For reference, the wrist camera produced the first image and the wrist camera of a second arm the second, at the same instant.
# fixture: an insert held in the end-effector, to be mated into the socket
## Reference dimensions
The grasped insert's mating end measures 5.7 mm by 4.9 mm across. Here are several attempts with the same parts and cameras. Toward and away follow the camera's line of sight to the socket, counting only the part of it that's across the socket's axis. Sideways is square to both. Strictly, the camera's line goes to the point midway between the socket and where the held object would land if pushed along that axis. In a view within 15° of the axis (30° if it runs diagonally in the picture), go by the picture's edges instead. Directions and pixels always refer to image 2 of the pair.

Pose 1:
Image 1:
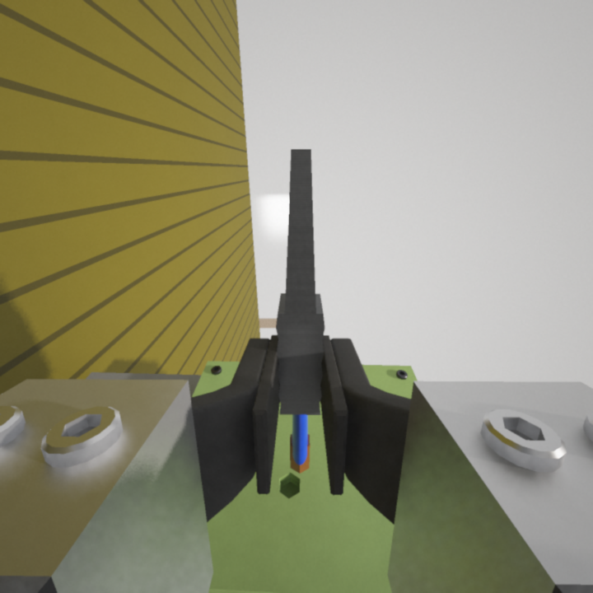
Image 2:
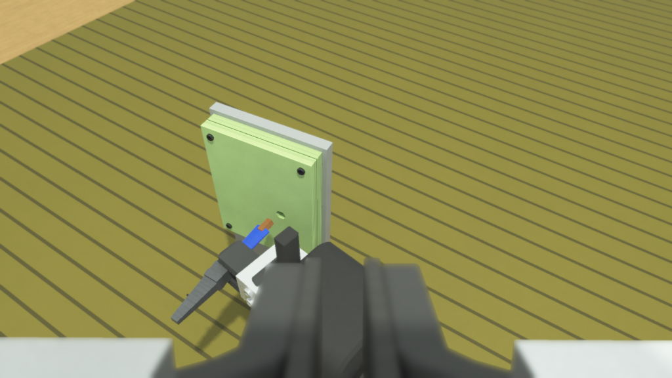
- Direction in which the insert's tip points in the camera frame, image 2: [0.54, -0.60, 0.59]

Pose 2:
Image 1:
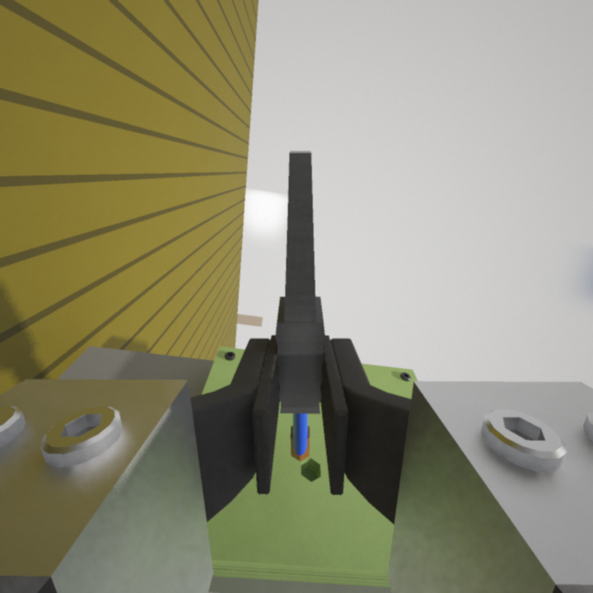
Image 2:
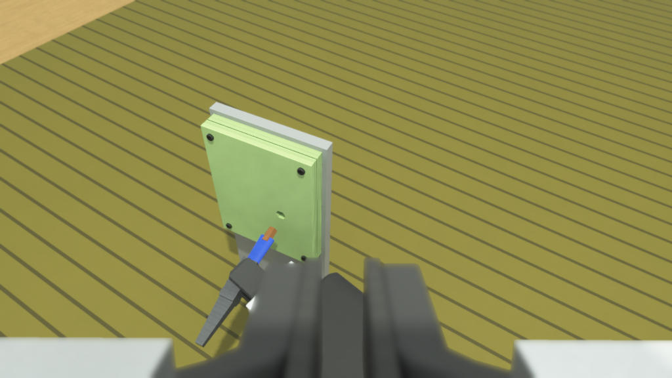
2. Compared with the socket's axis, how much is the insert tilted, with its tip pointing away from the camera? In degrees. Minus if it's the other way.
-7.9
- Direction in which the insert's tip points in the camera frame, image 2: [0.44, -0.74, 0.51]

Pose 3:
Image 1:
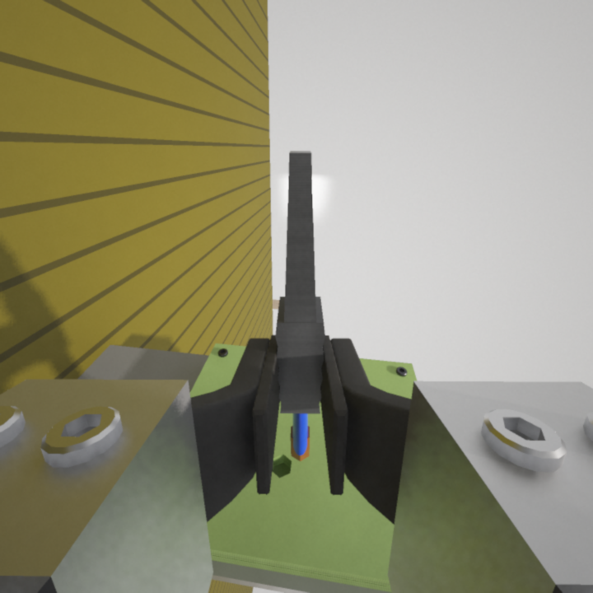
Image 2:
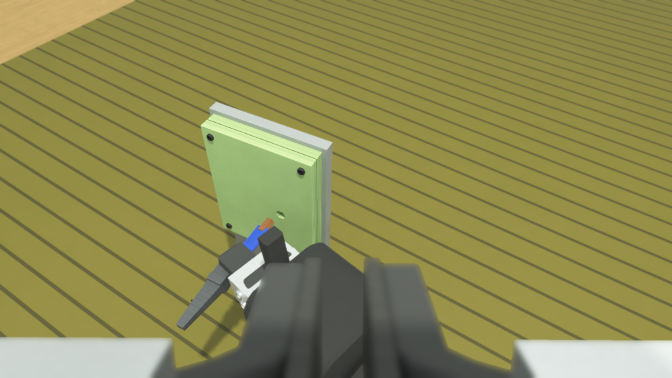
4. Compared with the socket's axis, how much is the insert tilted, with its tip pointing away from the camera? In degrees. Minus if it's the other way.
-3.1
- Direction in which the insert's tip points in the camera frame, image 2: [0.50, -0.64, 0.58]

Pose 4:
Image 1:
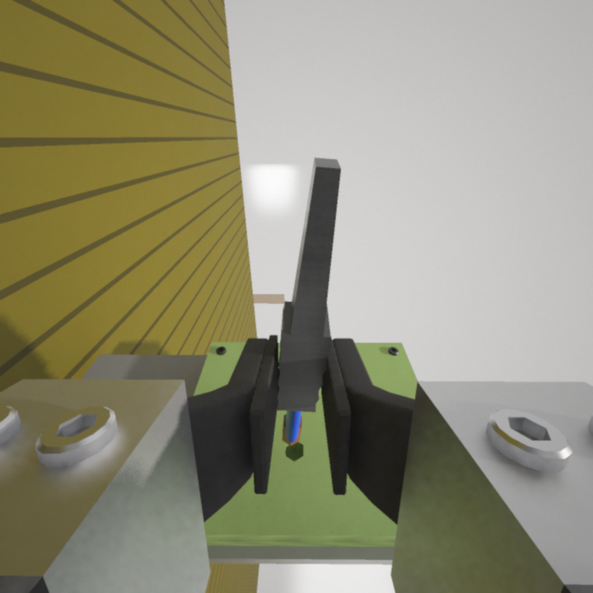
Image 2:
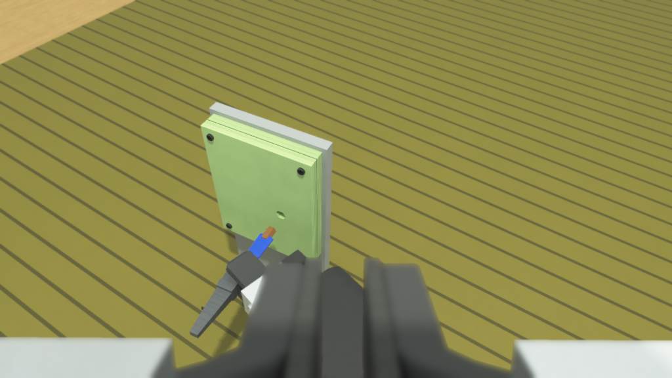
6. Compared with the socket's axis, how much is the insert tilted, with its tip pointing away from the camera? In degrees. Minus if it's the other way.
5.0
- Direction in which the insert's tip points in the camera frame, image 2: [0.40, -0.60, 0.69]
